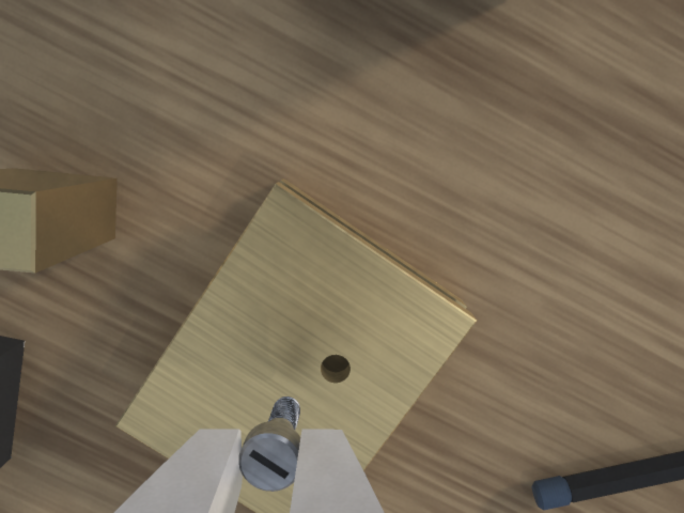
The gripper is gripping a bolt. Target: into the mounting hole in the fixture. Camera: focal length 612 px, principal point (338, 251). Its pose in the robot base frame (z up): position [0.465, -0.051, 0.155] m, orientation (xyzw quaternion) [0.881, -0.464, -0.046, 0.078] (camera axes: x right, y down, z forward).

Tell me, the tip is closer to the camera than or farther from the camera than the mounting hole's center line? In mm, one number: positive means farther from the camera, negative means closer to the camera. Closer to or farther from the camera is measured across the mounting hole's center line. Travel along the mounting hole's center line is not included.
5.6

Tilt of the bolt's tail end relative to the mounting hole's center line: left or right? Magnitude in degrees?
Left, 3°

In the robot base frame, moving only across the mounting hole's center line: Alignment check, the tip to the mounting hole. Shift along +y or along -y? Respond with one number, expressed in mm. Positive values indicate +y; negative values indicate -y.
-6.0

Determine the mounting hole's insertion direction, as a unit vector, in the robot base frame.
[0.00, 0.00, -1.00]

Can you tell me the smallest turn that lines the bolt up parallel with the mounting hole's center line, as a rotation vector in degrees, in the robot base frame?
[2, 2, 0]
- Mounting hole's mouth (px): (335, 368)
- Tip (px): (287, 408)
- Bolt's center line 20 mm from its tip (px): (271, 456)
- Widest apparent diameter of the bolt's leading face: 27 px
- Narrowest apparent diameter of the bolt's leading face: 25 px
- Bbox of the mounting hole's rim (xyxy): [320, 354, 350, 383]
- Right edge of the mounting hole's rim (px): (350, 370)
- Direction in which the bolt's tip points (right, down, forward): [0.06, -0.19, 0.98]
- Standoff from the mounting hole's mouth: 12.2 mm
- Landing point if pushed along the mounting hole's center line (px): (291, 386)
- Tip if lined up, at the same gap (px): (334, 389)
